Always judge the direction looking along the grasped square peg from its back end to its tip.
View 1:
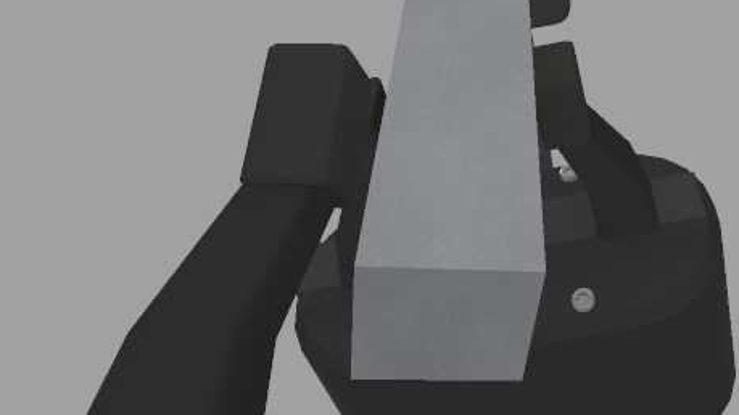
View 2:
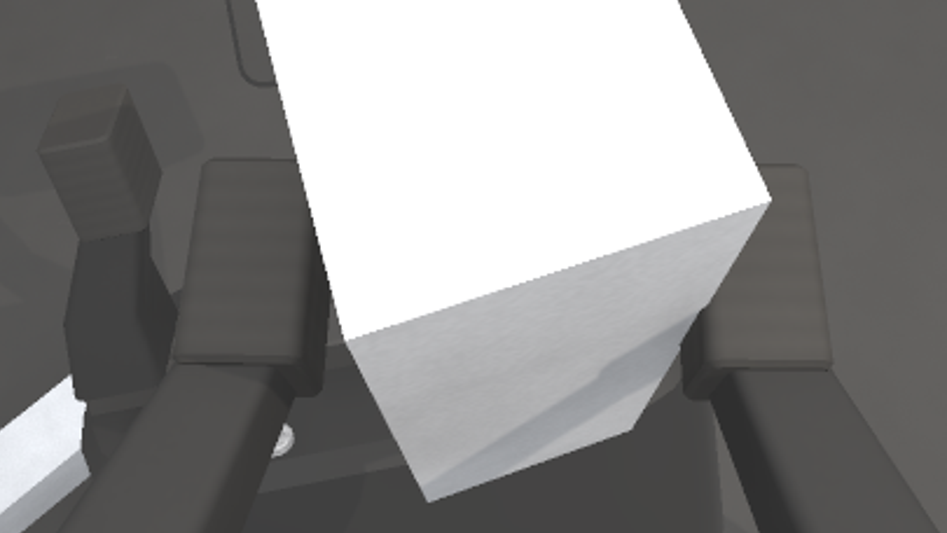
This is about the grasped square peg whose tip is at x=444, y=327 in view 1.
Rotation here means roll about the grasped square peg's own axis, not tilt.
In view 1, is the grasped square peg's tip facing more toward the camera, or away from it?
Toward
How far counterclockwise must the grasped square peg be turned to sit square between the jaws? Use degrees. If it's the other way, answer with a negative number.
-19
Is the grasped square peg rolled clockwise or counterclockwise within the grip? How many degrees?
Counterclockwise, 19 deg
